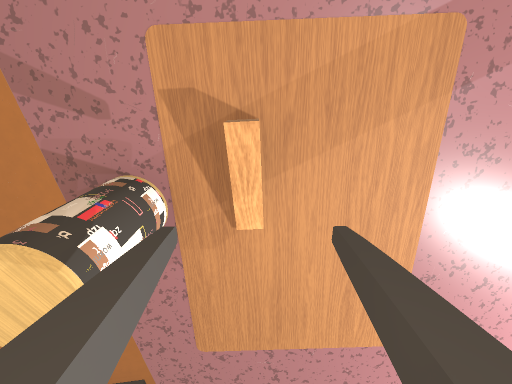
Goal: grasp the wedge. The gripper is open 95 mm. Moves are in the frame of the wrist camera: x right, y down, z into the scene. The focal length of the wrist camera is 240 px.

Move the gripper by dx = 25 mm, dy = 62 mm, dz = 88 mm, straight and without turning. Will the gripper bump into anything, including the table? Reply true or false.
false

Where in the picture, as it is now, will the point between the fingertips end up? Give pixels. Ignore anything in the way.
(280, 281)

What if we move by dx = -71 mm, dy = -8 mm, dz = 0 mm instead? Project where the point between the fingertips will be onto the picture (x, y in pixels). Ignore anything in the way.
(139, 221)

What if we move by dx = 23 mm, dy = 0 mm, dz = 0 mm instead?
(291, 233)

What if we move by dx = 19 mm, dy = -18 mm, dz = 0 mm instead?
(285, 203)

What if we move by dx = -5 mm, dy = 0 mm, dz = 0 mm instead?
(246, 233)

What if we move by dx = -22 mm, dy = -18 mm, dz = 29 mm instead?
(225, 201)

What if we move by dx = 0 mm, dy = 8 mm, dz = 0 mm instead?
(254, 246)

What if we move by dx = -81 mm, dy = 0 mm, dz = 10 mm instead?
(130, 230)

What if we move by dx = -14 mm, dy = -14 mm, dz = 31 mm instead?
(236, 207)
